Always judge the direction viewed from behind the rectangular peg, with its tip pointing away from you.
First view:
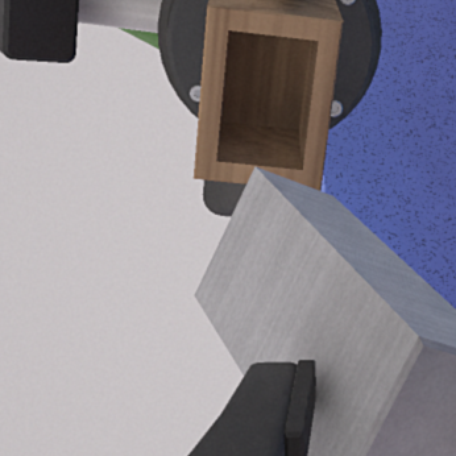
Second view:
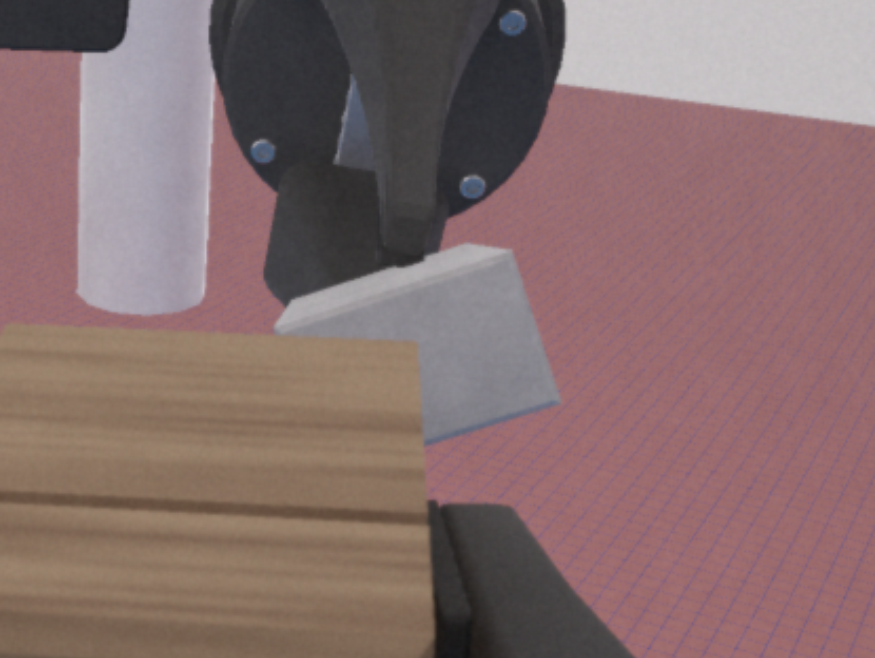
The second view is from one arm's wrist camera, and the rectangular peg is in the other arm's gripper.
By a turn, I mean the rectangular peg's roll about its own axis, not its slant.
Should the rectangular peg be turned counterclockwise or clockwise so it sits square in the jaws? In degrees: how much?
Counterclockwise, 30°
